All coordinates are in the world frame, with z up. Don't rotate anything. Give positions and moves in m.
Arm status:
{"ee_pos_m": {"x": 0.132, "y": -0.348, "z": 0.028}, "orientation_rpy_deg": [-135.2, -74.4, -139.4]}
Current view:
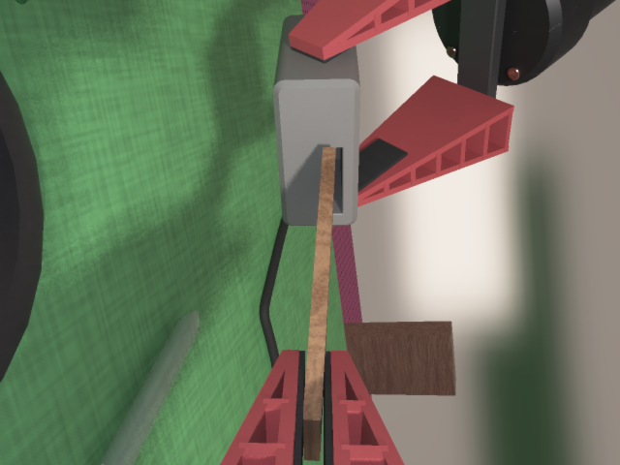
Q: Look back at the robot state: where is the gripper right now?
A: {"x": 0.132, "y": -0.348, "z": 0.028}

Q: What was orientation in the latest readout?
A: [-135.2, -74.4, -139.4]

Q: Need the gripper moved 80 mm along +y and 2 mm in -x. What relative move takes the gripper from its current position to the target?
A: {"x": -0.002, "y": 0.080, "z": 0.000}
